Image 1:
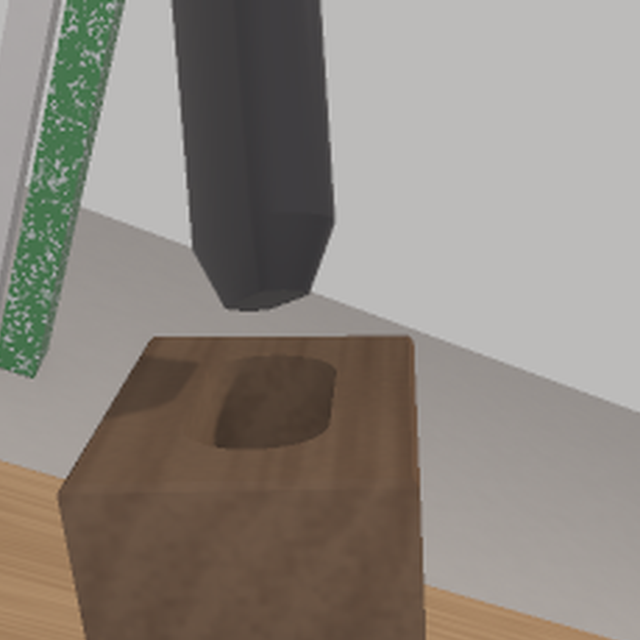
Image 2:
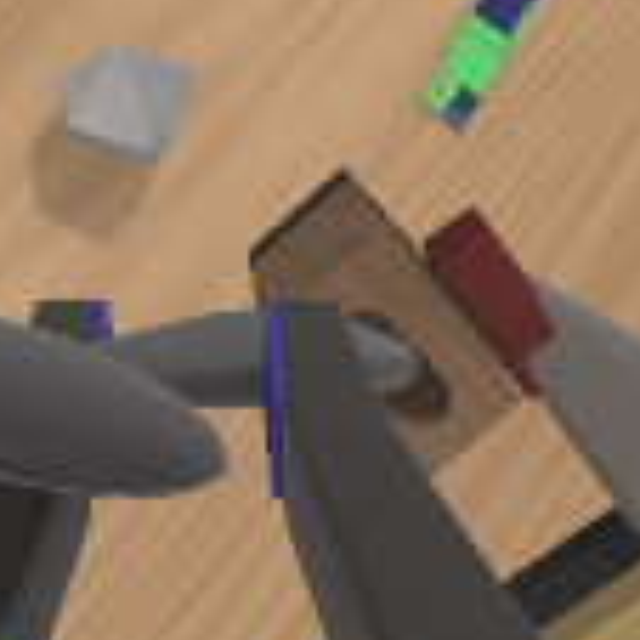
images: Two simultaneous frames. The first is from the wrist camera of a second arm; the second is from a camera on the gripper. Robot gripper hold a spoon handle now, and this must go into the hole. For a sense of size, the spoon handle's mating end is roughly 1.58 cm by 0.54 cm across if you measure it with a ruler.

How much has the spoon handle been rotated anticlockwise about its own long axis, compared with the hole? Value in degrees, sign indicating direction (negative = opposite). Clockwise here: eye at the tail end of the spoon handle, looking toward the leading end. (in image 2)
27
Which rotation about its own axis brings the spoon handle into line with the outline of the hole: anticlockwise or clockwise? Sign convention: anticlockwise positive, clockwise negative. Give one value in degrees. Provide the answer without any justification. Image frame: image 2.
-27
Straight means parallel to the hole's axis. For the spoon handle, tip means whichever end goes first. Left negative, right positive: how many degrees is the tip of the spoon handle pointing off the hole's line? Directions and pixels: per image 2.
9°
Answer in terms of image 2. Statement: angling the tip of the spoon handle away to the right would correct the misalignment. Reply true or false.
false
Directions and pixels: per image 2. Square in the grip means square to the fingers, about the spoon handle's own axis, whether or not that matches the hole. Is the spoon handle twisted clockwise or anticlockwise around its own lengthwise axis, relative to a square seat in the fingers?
Clockwise
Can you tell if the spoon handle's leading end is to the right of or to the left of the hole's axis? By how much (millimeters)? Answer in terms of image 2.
2.5 mm left
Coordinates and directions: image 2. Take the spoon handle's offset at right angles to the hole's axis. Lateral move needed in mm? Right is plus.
2.5 mm
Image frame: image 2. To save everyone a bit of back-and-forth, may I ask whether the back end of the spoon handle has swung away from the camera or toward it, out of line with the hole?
Toward
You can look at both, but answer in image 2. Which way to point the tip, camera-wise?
Toward the camera.
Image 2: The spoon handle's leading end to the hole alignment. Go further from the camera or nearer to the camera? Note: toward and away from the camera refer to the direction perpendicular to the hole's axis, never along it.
Further
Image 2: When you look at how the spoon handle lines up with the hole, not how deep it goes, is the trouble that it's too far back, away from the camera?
No
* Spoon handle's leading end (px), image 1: [265, 301]
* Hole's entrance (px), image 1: [264, 397]
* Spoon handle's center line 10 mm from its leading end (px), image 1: [253, 139]
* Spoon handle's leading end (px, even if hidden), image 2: [363, 347]
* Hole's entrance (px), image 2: [392, 370]
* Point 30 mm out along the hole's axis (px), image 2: [421, 452]
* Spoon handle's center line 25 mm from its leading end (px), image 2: [324, 351]
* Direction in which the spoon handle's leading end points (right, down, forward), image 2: [0.26, 0.03, 0.96]
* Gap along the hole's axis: 4.5 mm
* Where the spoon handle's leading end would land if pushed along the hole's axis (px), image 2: [360, 336]
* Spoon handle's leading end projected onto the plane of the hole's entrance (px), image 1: [272, 368]
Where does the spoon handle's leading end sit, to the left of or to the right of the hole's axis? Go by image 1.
Right
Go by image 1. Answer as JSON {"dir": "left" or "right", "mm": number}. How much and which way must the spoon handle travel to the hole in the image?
{"dir": "left", "mm": 0.7}
